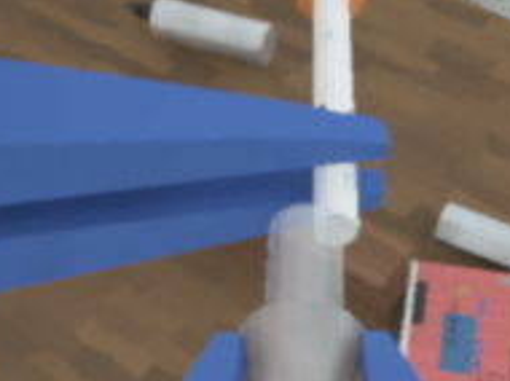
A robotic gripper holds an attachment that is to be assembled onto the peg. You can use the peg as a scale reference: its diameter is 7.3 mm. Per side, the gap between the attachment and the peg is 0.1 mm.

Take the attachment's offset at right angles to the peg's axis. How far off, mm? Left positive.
4.8 mm
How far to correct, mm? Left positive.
-4.8 mm
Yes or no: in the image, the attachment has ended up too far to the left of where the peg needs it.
Yes
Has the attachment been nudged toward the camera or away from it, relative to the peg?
Toward it
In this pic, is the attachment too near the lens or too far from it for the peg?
Too near
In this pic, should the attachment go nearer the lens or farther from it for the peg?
Farther
